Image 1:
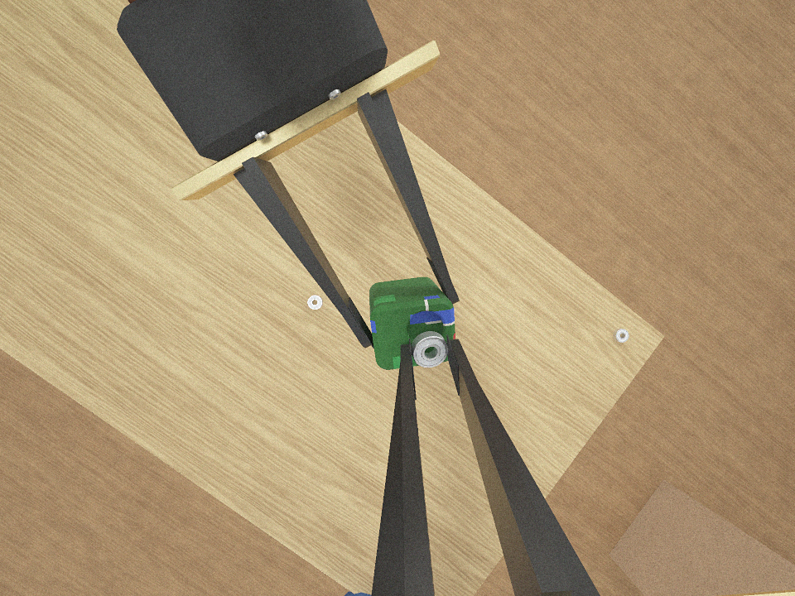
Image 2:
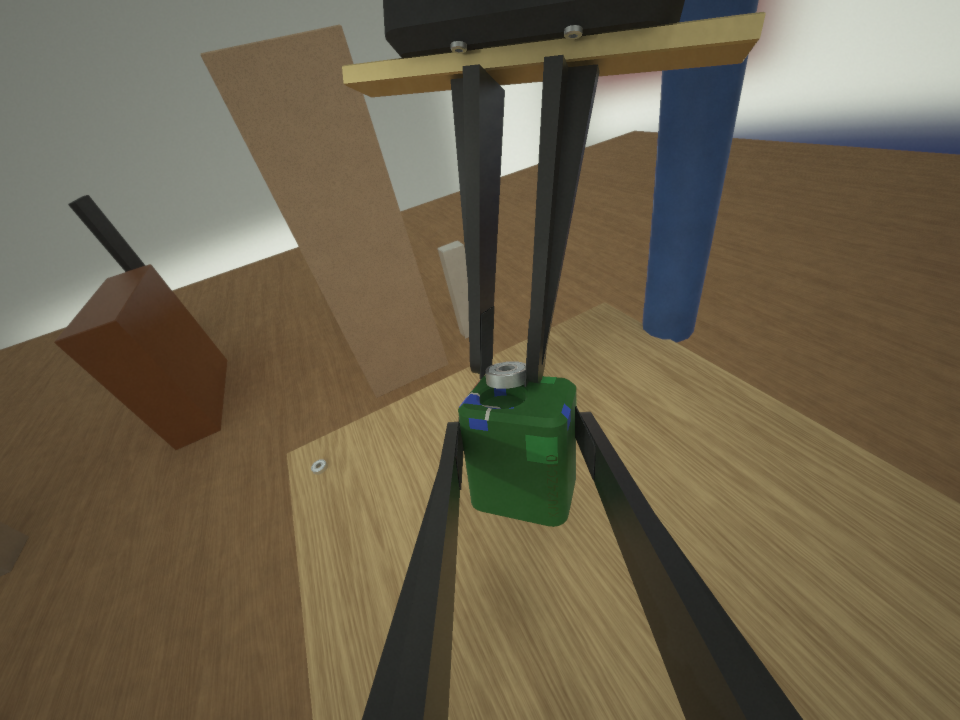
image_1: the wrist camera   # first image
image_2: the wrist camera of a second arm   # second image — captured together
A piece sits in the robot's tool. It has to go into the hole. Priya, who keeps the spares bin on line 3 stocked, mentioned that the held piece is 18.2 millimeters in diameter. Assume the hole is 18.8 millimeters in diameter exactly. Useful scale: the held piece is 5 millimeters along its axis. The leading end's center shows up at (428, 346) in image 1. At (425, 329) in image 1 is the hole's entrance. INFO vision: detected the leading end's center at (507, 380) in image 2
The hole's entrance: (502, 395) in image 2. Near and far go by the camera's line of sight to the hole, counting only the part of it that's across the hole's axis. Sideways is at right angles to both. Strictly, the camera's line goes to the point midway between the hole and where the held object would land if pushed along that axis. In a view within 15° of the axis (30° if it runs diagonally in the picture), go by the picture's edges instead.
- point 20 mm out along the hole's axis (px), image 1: (433, 346)
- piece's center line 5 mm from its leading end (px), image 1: (430, 352)
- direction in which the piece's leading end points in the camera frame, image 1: [-0.18, -0.38, 0.91]
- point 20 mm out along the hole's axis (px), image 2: (498, 349)
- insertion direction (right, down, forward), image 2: [0.10, 0.91, 0.41]
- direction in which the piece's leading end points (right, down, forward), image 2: [0.12, 0.95, 0.29]
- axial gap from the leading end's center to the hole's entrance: 2.0 mm
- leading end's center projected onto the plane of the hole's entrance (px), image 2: (508, 384)
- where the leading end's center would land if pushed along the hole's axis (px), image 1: (427, 345)
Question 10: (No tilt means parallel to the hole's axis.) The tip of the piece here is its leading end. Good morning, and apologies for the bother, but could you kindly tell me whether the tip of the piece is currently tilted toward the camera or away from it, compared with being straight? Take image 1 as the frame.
Toward
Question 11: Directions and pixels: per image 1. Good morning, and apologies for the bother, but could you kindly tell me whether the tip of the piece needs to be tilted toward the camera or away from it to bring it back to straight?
Away
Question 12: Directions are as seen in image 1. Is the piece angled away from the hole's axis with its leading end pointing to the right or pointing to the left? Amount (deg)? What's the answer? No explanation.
left, 2°
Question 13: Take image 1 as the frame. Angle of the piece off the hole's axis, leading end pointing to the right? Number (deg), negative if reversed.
-2
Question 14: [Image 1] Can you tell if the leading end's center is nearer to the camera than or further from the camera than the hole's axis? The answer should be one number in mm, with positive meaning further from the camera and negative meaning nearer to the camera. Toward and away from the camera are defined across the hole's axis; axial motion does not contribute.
+8.6
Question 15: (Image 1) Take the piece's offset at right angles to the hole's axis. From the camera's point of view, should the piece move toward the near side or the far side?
Toward the near side.
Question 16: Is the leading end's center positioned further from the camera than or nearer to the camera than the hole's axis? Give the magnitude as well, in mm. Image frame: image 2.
further, 8.5 mm
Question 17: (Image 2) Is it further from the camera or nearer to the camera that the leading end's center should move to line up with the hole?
nearer
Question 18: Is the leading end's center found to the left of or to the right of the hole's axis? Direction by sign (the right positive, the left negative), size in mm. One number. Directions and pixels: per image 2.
+2.9
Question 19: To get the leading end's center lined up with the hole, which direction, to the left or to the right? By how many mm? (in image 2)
left, 2.9 mm
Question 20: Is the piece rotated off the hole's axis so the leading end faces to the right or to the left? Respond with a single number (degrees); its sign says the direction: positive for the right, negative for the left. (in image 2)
+2
